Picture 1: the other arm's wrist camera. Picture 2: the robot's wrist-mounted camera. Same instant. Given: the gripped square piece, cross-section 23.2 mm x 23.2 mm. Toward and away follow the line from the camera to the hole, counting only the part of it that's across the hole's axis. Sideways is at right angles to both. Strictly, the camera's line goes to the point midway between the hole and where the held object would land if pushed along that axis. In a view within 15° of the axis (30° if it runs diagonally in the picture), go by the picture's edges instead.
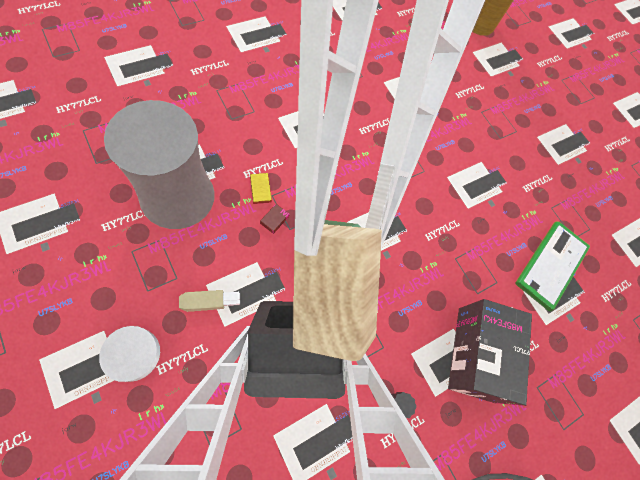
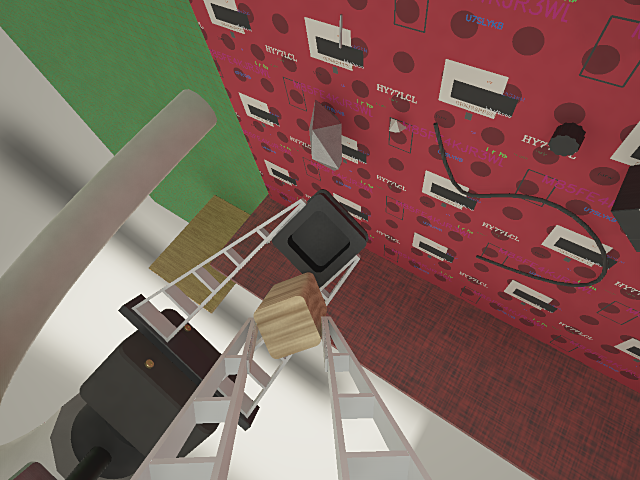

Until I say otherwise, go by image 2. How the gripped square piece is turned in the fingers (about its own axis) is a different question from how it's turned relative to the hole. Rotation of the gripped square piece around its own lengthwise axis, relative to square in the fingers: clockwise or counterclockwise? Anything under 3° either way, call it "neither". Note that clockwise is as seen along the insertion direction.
Counterclockwise

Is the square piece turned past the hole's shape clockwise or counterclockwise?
clockwise

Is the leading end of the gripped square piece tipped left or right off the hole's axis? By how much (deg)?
0°

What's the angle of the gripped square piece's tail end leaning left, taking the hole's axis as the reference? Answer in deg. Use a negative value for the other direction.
0

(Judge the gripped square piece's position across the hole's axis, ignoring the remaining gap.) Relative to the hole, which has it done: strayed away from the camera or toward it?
away

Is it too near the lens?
No
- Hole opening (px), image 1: (297, 316)
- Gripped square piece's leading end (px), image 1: (335, 340)
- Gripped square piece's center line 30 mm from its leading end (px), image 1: (339, 253)
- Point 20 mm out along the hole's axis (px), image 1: (298, 268)
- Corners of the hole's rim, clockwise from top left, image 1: (271, 305), (327, 306), (328, 329), (263, 327)
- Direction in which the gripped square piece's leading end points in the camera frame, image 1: [-0.03, 0.98, 0.18]
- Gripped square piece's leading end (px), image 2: (299, 299)
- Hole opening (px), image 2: (318, 242)
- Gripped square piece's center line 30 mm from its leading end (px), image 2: (289, 321)
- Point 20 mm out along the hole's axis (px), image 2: (314, 250)
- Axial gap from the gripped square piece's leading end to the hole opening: 3 mm
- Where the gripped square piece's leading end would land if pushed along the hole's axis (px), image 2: (300, 297)
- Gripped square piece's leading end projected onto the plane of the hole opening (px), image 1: (335, 347)

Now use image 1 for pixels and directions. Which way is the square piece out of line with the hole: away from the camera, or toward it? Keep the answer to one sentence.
It is out of line toward the camera.
